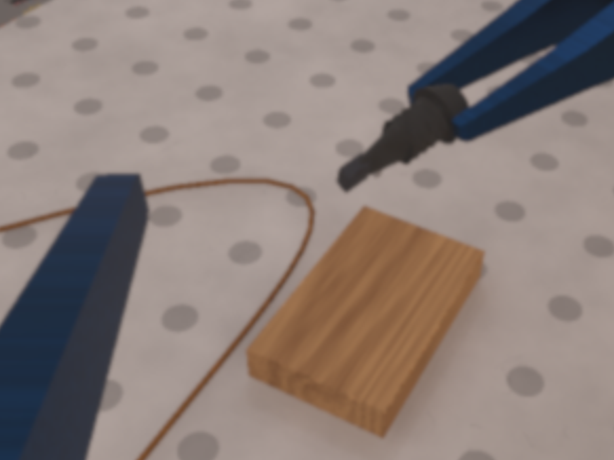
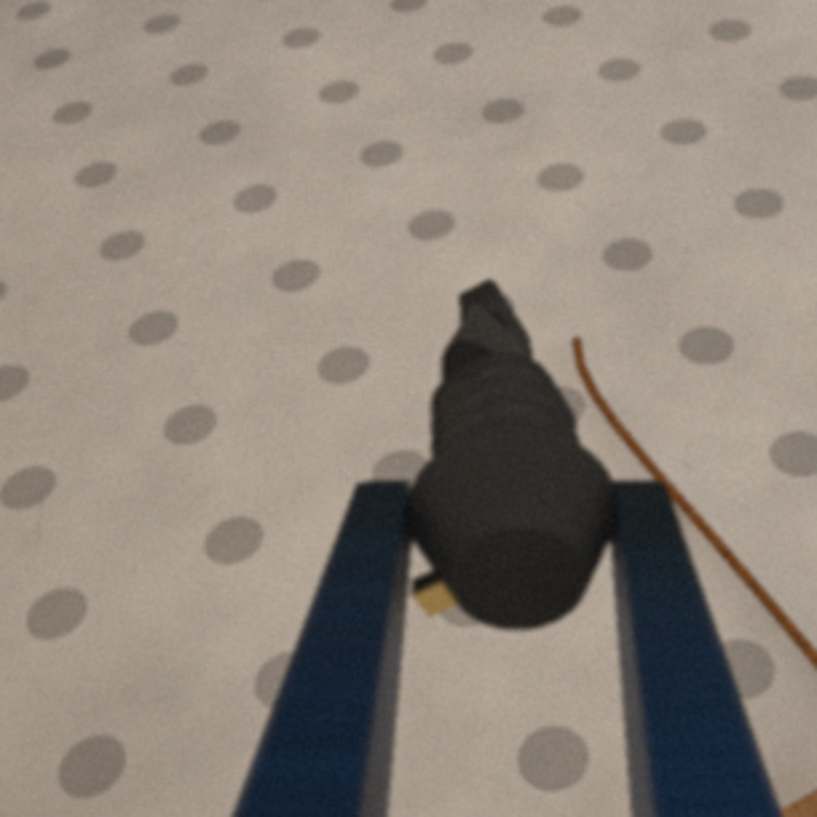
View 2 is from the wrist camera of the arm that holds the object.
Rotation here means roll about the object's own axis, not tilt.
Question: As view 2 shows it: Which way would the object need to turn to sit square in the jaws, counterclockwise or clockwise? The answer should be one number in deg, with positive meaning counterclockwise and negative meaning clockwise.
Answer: -28

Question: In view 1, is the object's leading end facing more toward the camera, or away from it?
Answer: toward
